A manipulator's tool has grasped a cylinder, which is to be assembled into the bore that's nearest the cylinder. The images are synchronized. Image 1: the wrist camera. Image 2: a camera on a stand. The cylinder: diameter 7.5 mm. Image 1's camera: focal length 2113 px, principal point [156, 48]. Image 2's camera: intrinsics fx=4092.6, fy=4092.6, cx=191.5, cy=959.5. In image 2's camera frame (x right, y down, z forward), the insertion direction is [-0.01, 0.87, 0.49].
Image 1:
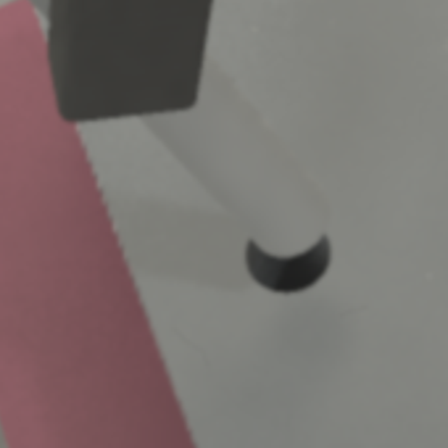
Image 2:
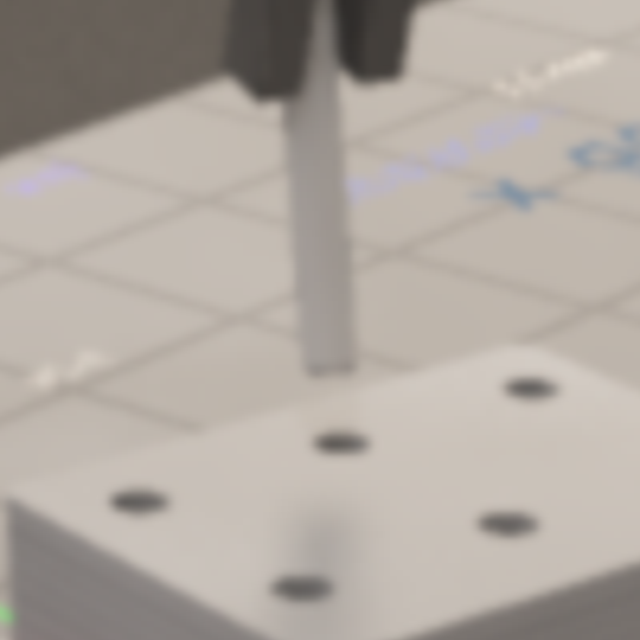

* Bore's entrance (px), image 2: [342, 443]
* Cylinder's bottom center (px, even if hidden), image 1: [295, 222]
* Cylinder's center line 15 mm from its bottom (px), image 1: [224, 142]
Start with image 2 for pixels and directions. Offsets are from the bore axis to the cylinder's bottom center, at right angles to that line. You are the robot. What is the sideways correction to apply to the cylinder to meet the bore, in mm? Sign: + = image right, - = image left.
+1.7 mm
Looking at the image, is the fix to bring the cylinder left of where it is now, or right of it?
The fix is to bring it right.
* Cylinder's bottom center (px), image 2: [330, 373]
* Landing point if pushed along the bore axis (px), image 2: [328, 450]
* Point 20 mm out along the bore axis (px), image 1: [265, 145]
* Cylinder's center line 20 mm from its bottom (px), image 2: [319, 216]
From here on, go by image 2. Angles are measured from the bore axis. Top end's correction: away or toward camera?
toward
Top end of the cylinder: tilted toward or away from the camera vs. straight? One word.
away
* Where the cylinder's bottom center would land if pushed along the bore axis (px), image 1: [305, 276]
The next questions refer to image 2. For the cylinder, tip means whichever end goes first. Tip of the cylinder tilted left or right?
Right
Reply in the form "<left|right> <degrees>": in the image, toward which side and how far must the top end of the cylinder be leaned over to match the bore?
right 6
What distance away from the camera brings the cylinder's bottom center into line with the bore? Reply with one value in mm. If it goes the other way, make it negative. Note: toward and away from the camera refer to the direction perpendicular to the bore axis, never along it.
2.3
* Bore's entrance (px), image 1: [288, 254]
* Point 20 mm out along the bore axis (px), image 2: [345, 297]
